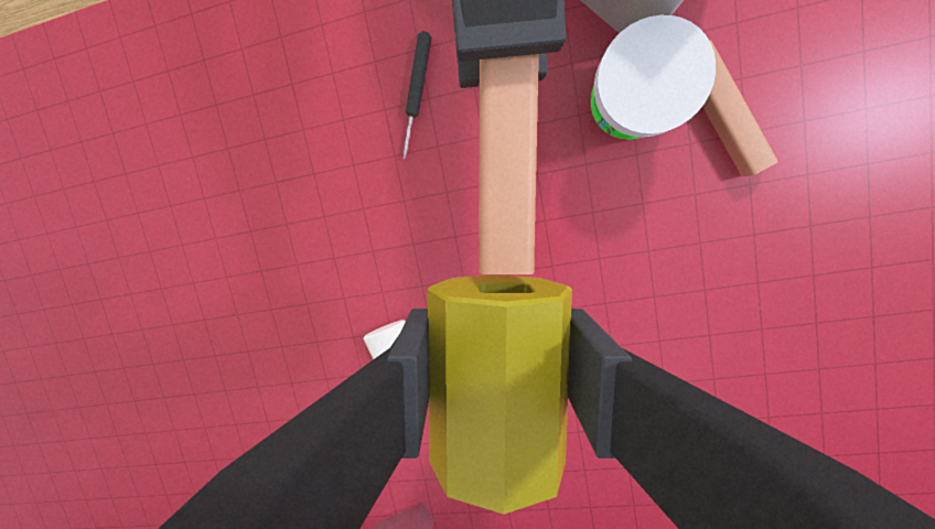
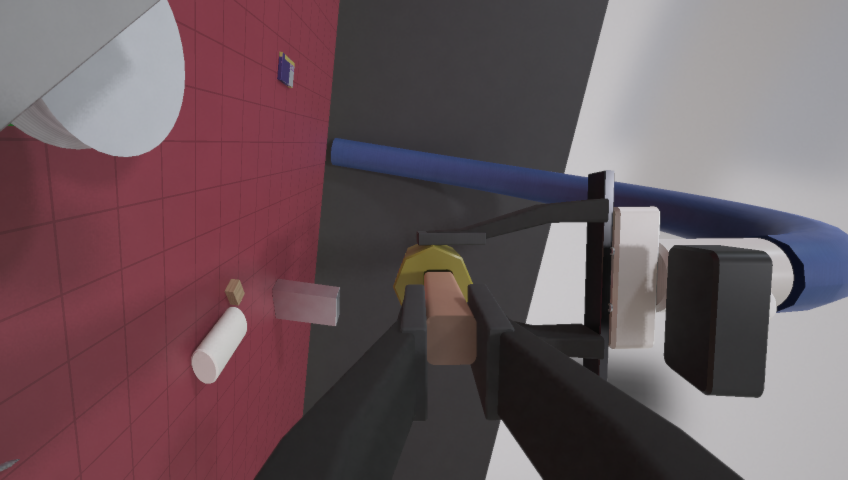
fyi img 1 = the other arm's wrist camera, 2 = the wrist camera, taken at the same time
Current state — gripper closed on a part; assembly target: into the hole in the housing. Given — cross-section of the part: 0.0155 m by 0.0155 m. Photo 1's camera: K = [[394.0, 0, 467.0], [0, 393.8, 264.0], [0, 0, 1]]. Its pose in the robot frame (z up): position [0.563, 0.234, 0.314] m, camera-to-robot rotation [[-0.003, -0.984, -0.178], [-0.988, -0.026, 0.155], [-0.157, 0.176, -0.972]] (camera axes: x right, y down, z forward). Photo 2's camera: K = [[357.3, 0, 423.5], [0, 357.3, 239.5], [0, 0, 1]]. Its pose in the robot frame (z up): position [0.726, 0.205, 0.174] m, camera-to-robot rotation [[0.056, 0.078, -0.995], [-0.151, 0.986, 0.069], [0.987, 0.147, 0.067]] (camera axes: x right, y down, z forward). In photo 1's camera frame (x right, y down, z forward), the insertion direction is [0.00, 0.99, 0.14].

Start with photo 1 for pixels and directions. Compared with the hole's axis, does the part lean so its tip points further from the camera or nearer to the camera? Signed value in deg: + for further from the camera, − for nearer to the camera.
0
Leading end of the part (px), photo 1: (505, 270)
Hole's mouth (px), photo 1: (504, 287)
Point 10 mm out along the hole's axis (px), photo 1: (505, 254)
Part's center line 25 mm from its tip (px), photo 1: (506, 185)
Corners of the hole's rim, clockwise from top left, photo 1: (477, 282), (527, 282), (535, 292), (479, 292)
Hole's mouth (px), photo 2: (438, 284)
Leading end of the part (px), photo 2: (438, 286)
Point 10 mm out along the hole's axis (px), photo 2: (439, 288)
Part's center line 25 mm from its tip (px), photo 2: (441, 297)
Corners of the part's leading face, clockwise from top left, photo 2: (423, 271), (453, 271), (453, 300), (424, 300)
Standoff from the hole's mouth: 5.1 mm
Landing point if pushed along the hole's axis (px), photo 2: (438, 284)
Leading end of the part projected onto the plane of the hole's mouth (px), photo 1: (504, 287)
